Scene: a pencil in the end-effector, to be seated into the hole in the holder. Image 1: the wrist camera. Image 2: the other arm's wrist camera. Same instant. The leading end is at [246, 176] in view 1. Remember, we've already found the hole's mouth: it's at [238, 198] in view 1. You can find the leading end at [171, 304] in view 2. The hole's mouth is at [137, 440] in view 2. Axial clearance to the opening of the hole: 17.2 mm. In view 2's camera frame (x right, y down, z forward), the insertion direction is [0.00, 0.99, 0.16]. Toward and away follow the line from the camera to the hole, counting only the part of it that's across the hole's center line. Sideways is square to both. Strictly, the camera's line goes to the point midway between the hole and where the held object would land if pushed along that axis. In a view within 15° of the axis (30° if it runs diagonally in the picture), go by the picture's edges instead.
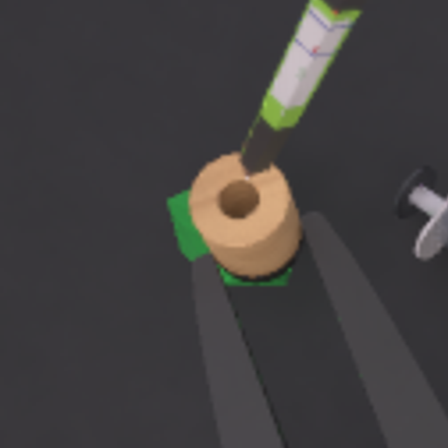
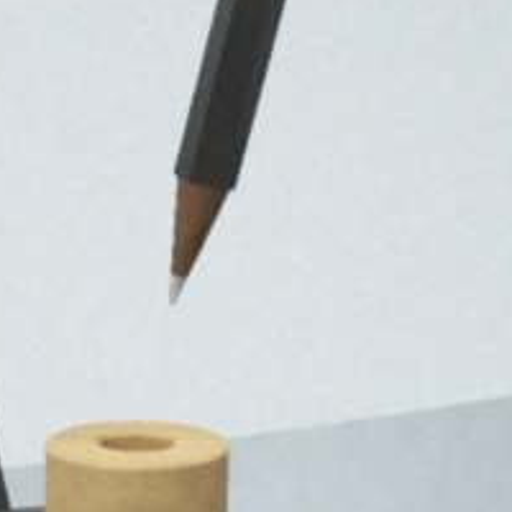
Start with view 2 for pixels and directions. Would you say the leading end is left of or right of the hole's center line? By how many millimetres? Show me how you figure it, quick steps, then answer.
Leading end at [171, 304], hole at [137, 440]
Gap along the axis ≈ 17.2 mm
Pushed straight in, it lands at [169, 447]
Its miss has a component of 32.5 px right
Scale that way ≈ 8.23 px/mm
Offset = 32.5 / 8.23 = 3.9 mm
So: 3.9 mm right
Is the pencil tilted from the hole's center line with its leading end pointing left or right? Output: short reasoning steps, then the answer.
Leading end at [171, 304]
30 mm back along its center line: [237, 54]
If it were straight, that would be at [173, 48]
The difference has a component of 62.2 px right
At about 8.83 px/mm, that's 62.2 / 8.83 = 7.0 mm
Its back end leans asin(7.0 / 30) = 13° that way, so its leading end points left
So: Left
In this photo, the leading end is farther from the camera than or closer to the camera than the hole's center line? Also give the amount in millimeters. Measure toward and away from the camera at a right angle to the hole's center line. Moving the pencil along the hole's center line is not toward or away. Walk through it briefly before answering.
View 2: leading end at [171, 304], hole at [137, 440]
View 1: leading end at [246, 176], hole at [238, 198]
Let g be the gap along the axis, d the offset away from view 2's camera, and s the offset to the right in view 2
s ≈ 3.9 mm
In view 2 it looks 15.9 mm out along the axis: 0.97 g + 0.25 d = 15.9
In view 1 it looks 3.5 mm out along the axis: 0.38 g + 0.92 d - 0.11 s = 3.5
Solving: g = 17.1 mm, d = -2.8 mm
So: 2.8 mm closer
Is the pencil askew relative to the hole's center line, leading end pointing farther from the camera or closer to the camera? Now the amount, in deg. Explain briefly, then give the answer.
If it were straight, the pencil would be seen about 84° from end-on
It's seen about 73° from end-on
Its back end leans 84 - 73 = 11° closer to the camera, so its leading end points farther from the camera
So: 11° farther
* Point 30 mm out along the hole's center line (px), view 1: [214, 148]
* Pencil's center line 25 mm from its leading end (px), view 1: [263, 144]
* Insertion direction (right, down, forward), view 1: [0.11, 0.18, 0.98]
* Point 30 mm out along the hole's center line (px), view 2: [138, 194]
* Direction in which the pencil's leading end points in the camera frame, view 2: [-0.23, 0.91, 0.34]
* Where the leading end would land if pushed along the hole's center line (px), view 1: [258, 203]
